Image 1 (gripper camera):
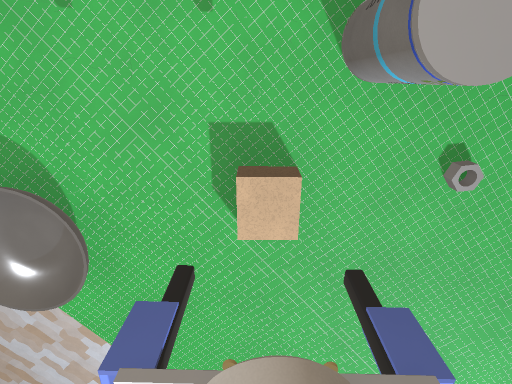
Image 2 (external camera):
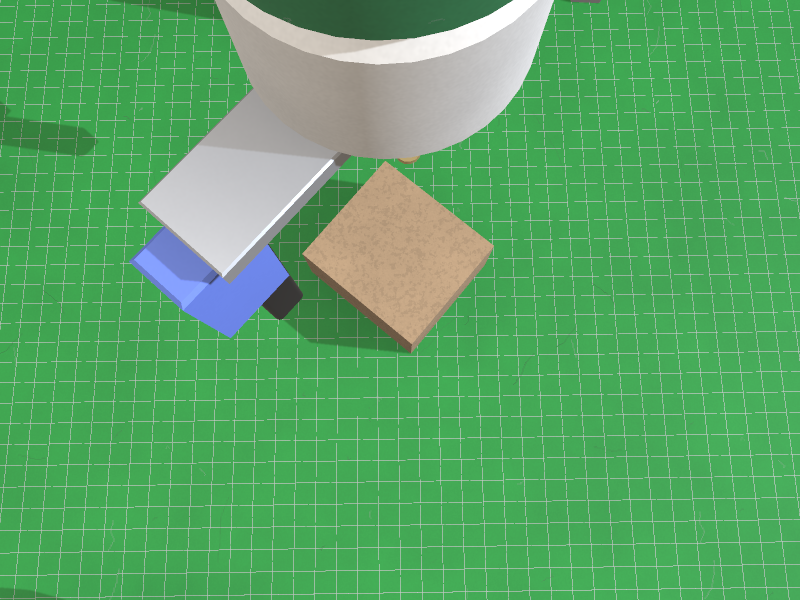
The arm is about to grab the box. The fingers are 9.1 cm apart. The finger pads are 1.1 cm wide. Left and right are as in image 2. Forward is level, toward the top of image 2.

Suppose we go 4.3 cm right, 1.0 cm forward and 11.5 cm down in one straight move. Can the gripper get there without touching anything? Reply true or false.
false
